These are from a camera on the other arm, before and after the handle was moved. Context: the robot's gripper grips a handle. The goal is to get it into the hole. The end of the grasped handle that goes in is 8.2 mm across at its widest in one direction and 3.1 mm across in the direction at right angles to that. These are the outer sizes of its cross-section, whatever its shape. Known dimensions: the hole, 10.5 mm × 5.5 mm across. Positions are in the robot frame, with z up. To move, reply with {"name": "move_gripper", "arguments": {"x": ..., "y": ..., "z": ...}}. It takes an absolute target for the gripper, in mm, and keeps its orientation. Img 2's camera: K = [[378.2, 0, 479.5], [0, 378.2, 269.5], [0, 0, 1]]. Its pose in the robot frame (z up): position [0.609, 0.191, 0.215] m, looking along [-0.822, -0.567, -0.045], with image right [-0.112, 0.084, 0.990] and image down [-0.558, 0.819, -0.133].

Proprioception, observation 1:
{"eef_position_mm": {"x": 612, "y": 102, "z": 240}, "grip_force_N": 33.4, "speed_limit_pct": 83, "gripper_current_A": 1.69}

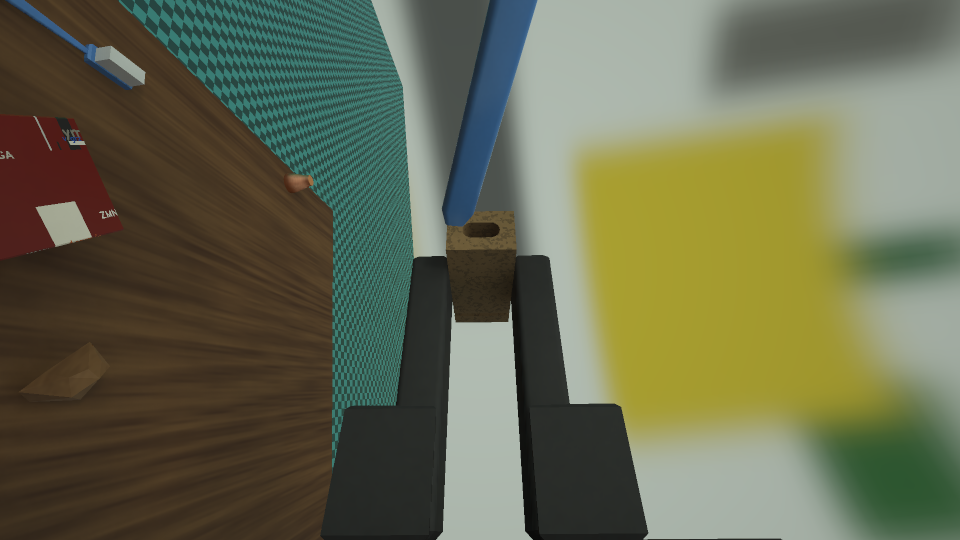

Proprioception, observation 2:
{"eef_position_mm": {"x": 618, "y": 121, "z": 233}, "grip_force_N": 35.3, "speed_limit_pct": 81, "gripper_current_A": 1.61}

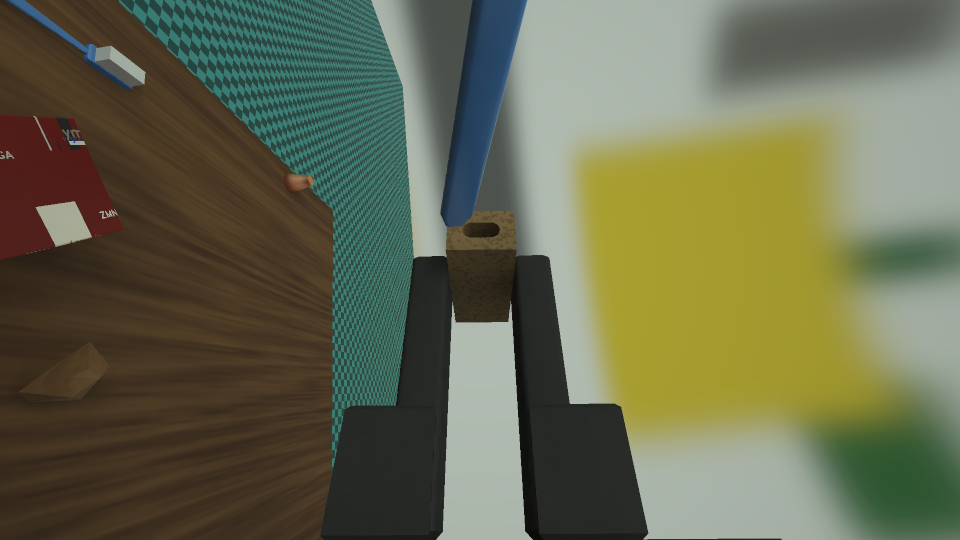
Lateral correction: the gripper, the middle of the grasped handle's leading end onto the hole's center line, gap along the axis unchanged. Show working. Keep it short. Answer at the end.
Now at {"x": 618, "y": 121, "z": 233}
Move by {"x": -1, "y": -5, "z": 7}
x: 618 - 1 = 617
y: 121 - 5 = 116
z: 233 + 7 = 240
So: {"name": "move_gripper", "arguments": {"x": 617, "y": 116, "z": 240}}
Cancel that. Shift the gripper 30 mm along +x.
{"name": "move_gripper", "arguments": {"x": 648, "y": 121, "z": 233}}
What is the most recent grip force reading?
35.3 N
